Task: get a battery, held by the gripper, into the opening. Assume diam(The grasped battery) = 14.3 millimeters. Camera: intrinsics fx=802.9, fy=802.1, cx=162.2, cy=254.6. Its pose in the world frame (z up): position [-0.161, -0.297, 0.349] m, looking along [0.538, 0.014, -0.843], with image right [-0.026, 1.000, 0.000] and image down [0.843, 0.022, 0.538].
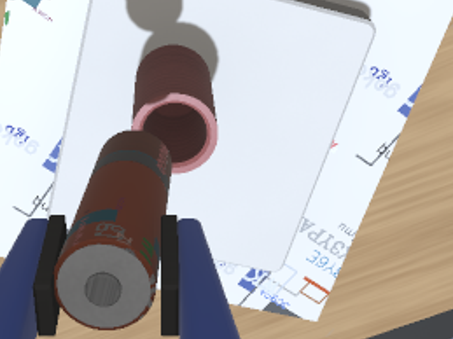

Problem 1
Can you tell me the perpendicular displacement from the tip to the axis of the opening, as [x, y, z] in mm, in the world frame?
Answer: [8.4, 8.3, 0.0]

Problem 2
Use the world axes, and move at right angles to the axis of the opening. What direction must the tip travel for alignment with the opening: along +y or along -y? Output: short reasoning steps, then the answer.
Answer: Move right ≈ 8.2 mm, along [-0.01, 1.00, 0.00]
Move to the far side ≈ 8.5 mm, along [1.00, 0.01, 0.00]
y: 8.2 × 1.0 + 8.5 × 0.01 = 8.3 mm
Final answer: +y

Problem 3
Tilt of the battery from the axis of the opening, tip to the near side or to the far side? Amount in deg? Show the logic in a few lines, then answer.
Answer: If it were straight, the battery would be seen about 26° from end-on
It's seen about 20° from end-on
Its tail end leans 26 - 20 = 6° to the near side, so its tip points to the far side
Final answer: 6° to the far side

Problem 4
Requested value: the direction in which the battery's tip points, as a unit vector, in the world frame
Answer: [0.11, 0.06, -0.99]

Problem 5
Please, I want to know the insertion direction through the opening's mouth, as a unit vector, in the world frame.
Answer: [0.00, 0.00, -1.00]

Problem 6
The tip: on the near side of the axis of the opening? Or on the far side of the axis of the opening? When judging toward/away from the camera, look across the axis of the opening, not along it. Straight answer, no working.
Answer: near side

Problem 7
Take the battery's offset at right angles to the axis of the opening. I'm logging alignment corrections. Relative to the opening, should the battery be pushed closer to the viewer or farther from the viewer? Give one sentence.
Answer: It should be pushed farther from the viewer.

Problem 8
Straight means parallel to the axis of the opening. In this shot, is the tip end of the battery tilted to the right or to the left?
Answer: It's tilted to the right.
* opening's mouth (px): [174, 135]
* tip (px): [135, 164]
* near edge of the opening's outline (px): [175, 104]
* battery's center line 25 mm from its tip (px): [122, 215]
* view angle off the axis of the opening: 24°
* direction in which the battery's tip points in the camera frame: [0.05, -0.44, 0.90]
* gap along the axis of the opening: 33.4 mm
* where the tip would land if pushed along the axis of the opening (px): [139, 100]
